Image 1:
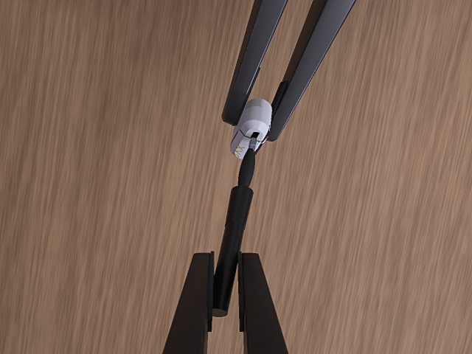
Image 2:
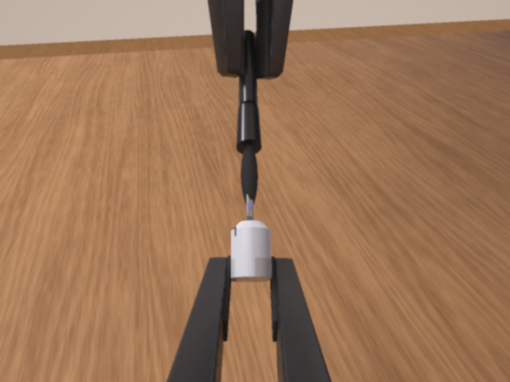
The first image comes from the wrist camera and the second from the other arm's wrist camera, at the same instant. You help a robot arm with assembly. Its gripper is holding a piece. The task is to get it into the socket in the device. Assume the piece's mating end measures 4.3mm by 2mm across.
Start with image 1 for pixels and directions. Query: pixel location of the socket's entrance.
(254, 135)
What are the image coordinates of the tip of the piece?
(253, 140)
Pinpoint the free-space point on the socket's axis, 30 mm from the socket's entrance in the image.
(246, 193)
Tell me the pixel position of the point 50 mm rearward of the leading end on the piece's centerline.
(228, 257)
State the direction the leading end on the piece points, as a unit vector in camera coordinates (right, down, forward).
[0.19, -0.83, 0.53]
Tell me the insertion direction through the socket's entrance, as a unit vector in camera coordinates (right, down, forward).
[0.13, -0.74, 0.66]
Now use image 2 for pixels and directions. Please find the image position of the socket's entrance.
(250, 222)
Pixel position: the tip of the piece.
(250, 218)
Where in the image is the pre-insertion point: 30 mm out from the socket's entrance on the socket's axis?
(249, 127)
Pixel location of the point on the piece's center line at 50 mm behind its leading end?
(247, 82)
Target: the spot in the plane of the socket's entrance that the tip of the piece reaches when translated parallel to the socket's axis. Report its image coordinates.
(250, 223)
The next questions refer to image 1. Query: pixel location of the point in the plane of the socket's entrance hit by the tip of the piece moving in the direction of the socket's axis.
(253, 137)
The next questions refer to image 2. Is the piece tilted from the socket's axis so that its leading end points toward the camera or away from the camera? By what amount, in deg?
Toward, 10°
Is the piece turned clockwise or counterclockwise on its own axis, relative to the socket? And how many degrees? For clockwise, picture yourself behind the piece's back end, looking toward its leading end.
Hard to tell from this view: somewhere between 13° clockwise and 15° counterclockwise. A closer look or another angle would help.
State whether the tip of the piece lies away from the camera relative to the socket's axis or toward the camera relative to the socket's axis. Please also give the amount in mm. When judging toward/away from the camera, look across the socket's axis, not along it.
Away, 1 mm
